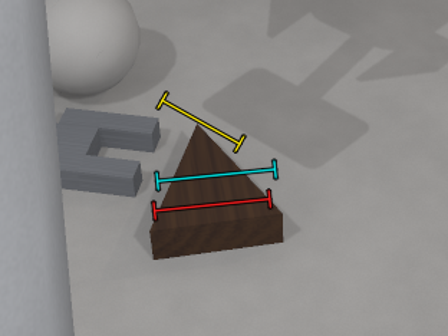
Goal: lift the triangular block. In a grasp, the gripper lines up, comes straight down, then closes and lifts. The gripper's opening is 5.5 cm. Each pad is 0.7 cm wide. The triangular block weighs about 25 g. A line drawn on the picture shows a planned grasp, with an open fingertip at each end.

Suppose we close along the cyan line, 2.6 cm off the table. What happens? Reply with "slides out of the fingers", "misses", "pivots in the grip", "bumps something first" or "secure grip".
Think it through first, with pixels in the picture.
Open fingertips: [157, 181] and [275, 169]
Way in: clear.
Between the pads: nothing. They close 0.7 cm short of it.
Answer: misses
